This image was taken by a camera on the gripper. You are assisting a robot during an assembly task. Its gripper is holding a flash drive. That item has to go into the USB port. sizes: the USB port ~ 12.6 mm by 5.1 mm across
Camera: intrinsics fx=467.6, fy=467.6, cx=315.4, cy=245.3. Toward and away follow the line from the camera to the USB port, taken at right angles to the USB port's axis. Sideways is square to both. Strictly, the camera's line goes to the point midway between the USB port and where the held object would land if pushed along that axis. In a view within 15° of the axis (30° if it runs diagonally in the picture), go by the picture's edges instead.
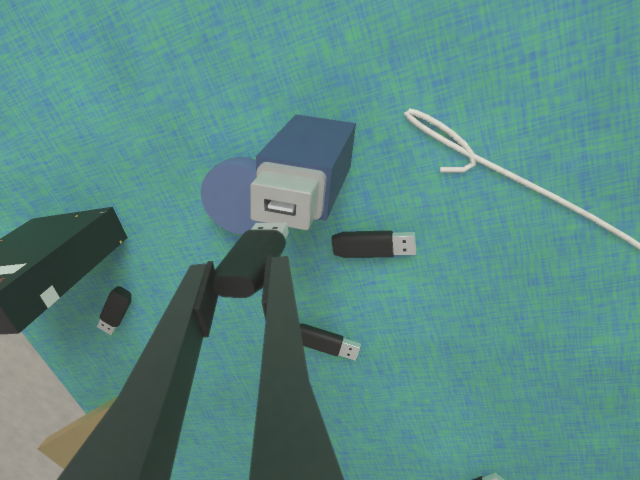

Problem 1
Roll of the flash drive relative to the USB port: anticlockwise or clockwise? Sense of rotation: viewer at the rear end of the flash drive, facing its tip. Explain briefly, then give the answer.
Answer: Across its tip, its midline runs from (256, 228) to (288, 228)
Matched to the USB port, that would run from (256, 225) to (288, 230)
So it's rolled about 10° anticlockwise
Answer: Anticlockwise
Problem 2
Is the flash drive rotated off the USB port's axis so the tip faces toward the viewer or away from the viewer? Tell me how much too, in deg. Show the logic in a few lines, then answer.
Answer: If it were straight, the flash drive would be seen about 35° from end-on
It's seen about 26° from end-on
Its rear end leans 35 - 26 = 9° toward the viewer, so its tip points away from the viewer
Answer: 9 degrees away
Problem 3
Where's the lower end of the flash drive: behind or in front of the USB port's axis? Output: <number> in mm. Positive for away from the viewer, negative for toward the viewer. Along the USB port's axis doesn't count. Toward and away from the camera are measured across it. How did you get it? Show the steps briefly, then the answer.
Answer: Tip at (272, 228), USB port at (279, 207)
Gap along the axis ≈ 7.9 mm
Pushed straight in, it lands at (278, 218)
Its miss has a component of 9.7 px away from the viewer
Scale that way ≈ 2.24 px/mm
Offset = 9.7 / 2.24 = 4.3 mm
Answer: 4.3
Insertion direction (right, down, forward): [0.23, -0.51, 0.83]
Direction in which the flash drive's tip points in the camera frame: [0.15, -0.40, 0.91]
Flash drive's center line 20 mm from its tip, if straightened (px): (253, 257)
